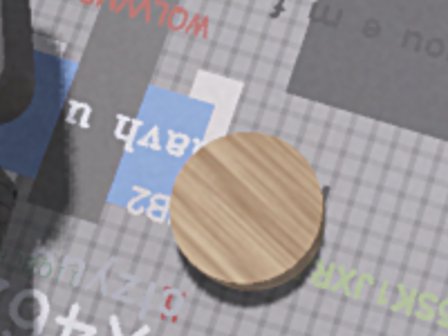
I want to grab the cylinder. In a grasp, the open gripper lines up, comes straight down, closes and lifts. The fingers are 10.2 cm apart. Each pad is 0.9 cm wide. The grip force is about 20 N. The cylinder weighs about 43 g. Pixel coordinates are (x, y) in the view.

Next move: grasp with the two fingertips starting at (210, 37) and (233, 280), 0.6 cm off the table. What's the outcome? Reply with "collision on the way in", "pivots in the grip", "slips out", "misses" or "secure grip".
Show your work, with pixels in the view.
Way in: a finger hits the cylinder at (215, 278).
Answer: collision on the way in
